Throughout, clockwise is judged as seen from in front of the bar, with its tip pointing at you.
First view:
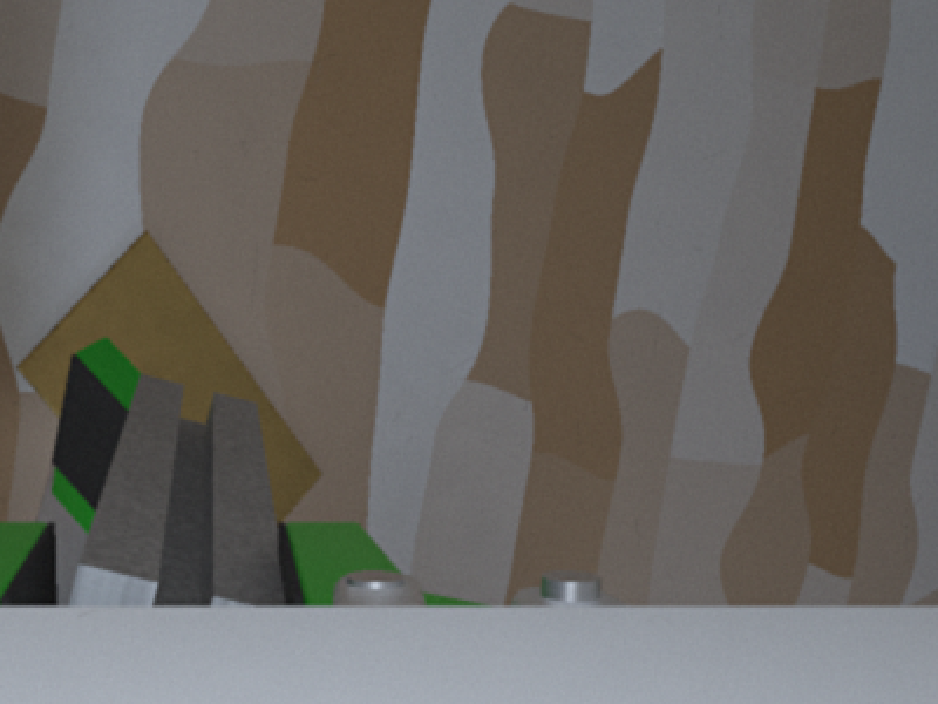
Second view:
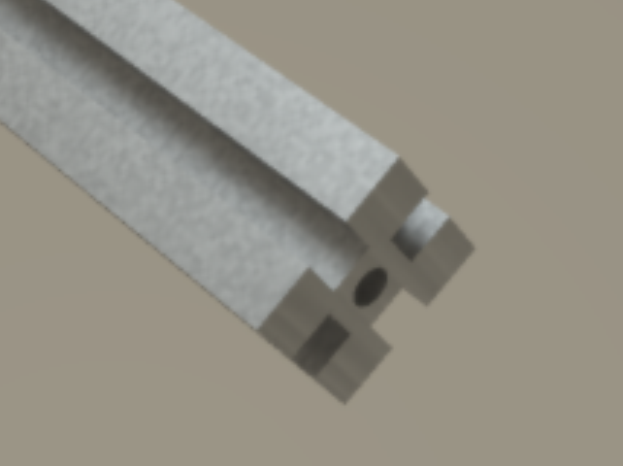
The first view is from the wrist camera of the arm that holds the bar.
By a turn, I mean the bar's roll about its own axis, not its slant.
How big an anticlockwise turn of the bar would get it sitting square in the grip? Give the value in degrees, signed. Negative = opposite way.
-14
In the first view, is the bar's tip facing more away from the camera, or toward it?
away
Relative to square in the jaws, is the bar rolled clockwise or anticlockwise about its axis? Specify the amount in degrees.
14 degrees anticlockwise
